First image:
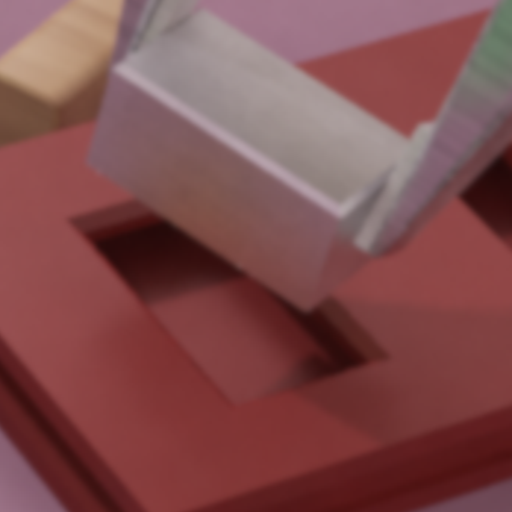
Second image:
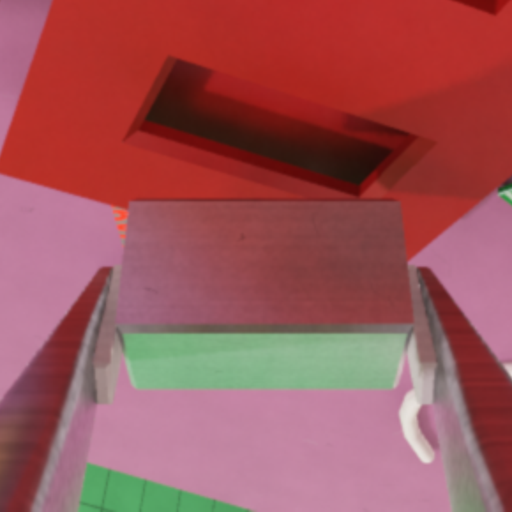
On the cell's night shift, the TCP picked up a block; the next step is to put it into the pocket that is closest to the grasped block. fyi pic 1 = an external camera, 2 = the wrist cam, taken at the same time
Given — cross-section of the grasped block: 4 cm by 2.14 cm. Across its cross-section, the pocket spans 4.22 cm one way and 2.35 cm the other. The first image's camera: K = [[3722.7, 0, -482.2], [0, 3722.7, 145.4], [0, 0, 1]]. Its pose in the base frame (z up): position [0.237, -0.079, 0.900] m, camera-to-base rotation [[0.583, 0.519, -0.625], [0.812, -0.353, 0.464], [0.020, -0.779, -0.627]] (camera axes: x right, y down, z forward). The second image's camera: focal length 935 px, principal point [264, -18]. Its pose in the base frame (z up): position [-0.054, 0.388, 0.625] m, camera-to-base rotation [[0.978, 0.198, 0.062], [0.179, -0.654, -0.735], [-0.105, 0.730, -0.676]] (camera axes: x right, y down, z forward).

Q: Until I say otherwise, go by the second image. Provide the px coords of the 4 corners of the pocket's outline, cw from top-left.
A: [176, 66], [421, 144], [358, 207], [135, 140]

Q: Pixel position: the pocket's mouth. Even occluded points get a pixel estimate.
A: [274, 142]

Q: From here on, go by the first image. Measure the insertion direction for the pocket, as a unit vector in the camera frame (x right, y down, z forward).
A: [-0.02, 0.78, 0.63]

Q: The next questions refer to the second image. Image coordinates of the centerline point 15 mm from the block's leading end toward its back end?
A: [264, 324]

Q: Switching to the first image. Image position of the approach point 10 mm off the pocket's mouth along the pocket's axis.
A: [234, 235]

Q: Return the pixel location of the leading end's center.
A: [235, 208]

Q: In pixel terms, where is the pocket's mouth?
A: [225, 286]

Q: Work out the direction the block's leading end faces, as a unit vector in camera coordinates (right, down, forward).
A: [-0.11, 0.73, 0.67]

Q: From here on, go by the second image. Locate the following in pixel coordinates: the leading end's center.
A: [264, 231]

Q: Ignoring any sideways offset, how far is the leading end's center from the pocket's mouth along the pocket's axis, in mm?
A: 15.8 mm

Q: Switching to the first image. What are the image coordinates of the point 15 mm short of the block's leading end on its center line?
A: [260, 133]

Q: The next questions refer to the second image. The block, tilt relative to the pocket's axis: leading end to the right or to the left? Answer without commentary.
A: Left

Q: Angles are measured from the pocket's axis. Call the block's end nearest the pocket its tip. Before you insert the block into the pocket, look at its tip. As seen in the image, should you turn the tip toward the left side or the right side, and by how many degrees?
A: The right side, 6 degrees

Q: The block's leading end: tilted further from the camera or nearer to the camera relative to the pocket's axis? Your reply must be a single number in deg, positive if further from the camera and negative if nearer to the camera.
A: 1

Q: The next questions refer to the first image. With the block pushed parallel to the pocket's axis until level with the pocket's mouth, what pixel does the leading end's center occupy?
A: [220, 290]

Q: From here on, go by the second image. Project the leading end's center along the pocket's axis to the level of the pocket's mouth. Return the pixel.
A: [274, 146]

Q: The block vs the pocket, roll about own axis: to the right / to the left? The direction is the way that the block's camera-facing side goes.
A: Left

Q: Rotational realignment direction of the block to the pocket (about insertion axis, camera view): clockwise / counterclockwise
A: clockwise

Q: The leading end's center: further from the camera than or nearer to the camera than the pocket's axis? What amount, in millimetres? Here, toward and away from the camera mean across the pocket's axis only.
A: 1.1 mm further

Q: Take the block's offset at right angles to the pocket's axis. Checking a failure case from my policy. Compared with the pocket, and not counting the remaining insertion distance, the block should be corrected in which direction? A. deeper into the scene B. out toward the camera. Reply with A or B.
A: B

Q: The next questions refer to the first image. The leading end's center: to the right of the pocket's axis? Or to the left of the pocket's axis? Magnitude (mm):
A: 0.6 mm left
